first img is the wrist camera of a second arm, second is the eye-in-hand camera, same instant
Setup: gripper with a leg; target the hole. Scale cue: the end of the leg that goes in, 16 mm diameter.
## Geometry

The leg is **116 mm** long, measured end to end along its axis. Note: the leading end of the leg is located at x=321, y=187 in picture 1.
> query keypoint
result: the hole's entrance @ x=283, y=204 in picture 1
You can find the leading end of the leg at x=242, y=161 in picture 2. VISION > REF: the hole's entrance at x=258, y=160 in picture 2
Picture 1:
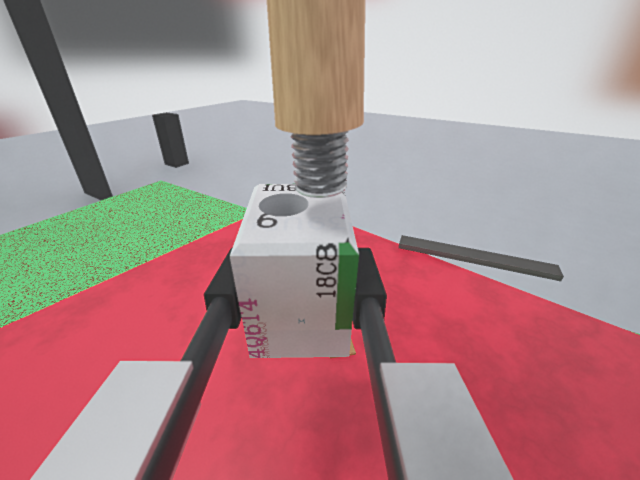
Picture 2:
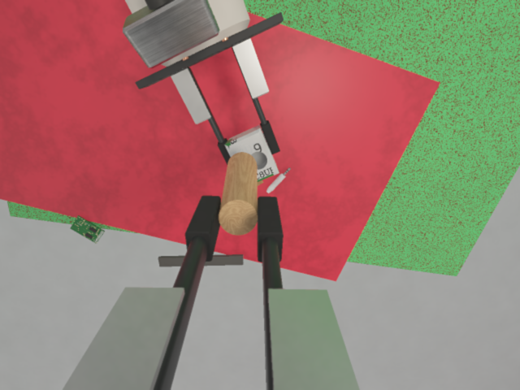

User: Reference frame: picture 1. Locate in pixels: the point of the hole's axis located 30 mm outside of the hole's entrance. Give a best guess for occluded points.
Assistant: x=277, y=107
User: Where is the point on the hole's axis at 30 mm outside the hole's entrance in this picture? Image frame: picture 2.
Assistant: x=258, y=168
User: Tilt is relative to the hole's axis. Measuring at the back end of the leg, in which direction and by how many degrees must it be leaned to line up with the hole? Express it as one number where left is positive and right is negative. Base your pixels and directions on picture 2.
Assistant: +2°
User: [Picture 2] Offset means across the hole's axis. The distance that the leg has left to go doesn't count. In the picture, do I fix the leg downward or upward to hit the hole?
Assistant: Fix it downward in the picture.
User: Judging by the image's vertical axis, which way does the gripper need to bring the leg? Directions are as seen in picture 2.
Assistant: Down
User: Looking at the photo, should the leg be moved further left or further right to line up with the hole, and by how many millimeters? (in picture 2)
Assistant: Further right, 13.6 mm
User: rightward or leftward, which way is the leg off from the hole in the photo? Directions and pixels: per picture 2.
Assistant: leftward
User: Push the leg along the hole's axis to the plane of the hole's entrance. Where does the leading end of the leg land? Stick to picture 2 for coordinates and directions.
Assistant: x=243, y=159
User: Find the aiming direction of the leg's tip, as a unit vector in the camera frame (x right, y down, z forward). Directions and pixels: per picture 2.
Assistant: [-0.03, -0.32, 0.95]
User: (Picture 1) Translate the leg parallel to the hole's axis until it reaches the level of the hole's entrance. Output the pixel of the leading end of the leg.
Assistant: x=320, y=213
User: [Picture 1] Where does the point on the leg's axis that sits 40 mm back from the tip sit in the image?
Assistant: x=316, y=24
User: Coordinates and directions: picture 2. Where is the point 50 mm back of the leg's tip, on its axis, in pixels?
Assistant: x=241, y=177
